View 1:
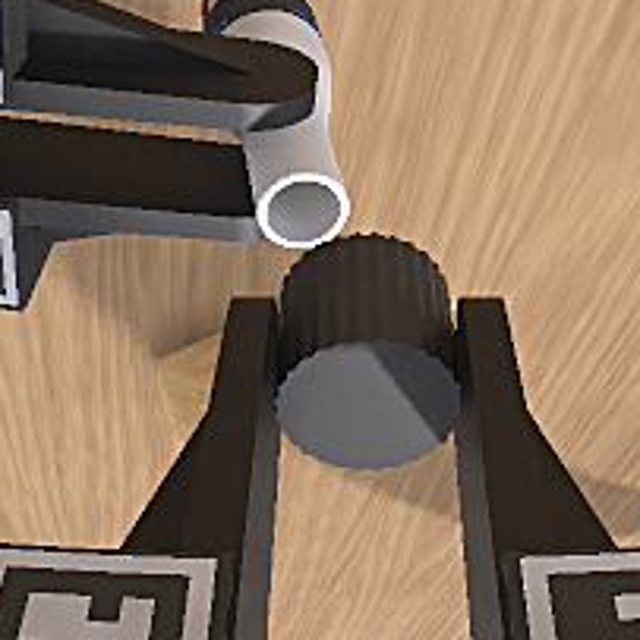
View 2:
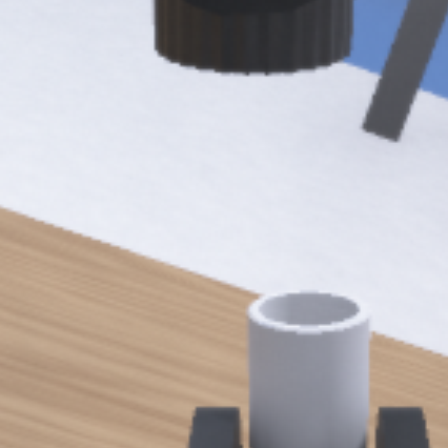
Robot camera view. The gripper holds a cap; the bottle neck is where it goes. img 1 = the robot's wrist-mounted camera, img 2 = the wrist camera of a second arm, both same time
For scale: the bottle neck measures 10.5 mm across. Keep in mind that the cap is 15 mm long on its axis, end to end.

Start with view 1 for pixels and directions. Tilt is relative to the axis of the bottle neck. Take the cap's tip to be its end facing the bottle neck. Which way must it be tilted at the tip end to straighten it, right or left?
left

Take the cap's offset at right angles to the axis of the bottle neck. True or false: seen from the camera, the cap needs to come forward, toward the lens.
False

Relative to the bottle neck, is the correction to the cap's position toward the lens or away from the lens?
Away from the lens

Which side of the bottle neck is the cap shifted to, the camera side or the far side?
The camera side, 3.7 mm.

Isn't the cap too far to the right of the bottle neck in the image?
Yes

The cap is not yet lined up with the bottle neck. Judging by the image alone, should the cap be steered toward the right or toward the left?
Toward the left
